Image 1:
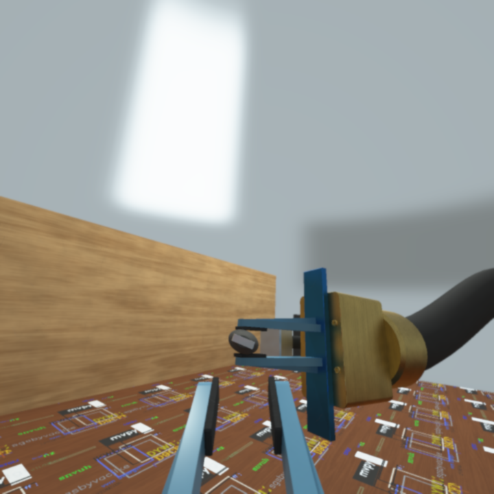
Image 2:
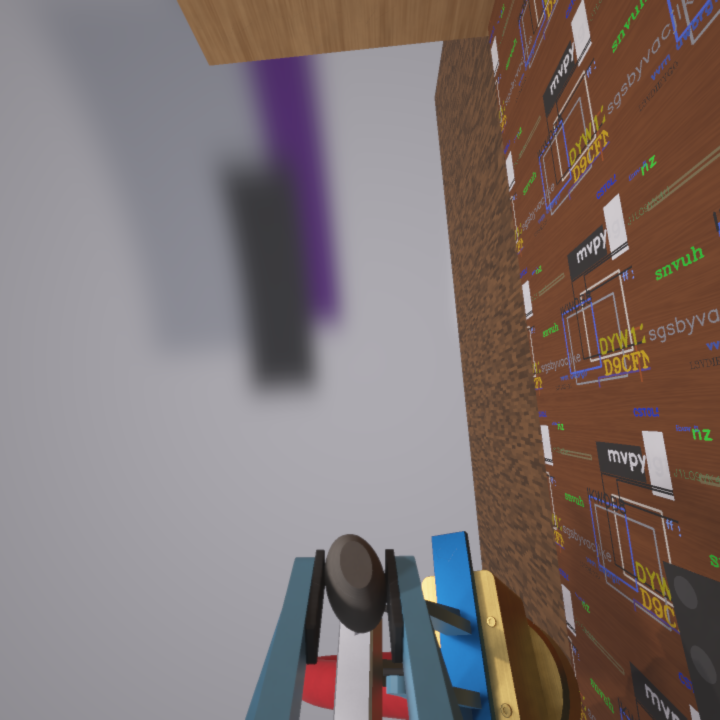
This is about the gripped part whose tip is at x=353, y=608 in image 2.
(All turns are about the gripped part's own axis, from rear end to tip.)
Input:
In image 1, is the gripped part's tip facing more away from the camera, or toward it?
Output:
Toward

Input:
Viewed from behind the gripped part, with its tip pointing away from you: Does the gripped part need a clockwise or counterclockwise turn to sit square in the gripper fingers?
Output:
Clockwise
